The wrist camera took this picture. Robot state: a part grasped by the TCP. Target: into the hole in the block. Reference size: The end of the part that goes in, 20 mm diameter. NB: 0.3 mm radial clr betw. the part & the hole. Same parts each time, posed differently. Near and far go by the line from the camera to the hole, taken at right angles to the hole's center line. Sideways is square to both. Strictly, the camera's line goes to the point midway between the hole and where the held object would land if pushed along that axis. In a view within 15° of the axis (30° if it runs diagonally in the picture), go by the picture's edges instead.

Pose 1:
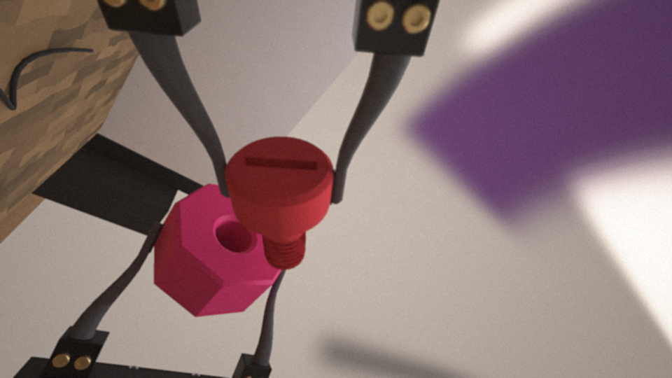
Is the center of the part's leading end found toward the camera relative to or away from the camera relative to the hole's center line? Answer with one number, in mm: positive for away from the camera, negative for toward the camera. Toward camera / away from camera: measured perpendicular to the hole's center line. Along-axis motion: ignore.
-5

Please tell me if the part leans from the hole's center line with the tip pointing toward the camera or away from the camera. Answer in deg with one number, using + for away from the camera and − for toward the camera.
21
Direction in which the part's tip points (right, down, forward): [-0.08, 0.72, 0.69]

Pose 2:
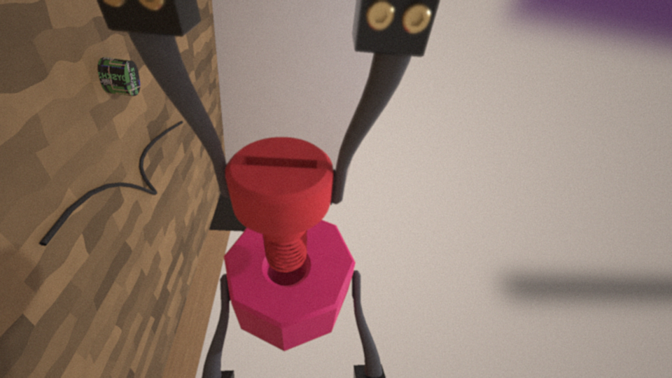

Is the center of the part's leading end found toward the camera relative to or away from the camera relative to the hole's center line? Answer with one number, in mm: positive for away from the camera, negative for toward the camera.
0

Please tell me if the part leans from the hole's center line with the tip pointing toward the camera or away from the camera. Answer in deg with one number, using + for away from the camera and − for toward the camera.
-3
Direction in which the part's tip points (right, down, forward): [-0.06, 0.74, 0.67]

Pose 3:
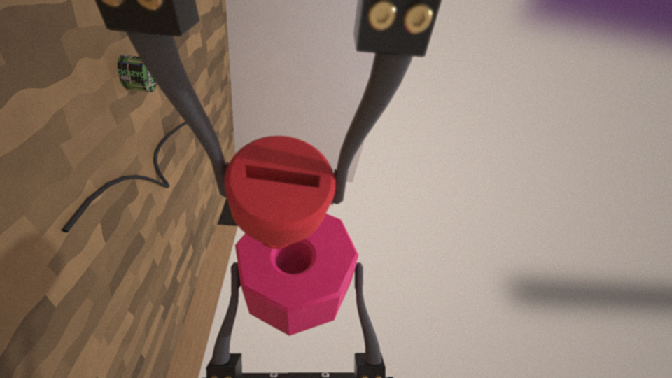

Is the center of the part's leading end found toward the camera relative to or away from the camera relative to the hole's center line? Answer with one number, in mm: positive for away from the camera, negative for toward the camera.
6

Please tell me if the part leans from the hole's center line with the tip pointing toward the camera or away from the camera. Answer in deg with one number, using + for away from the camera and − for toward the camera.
17
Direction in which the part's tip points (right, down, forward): [-0.20, 0.47, 0.86]

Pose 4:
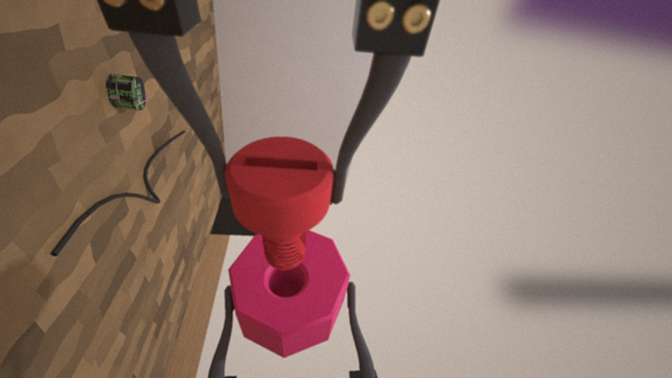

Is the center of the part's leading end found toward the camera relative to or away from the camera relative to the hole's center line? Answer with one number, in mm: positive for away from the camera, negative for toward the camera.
0

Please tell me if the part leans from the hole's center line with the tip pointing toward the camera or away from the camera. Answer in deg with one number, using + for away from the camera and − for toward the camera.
0
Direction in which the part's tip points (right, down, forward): [-0.08, 0.72, 0.69]
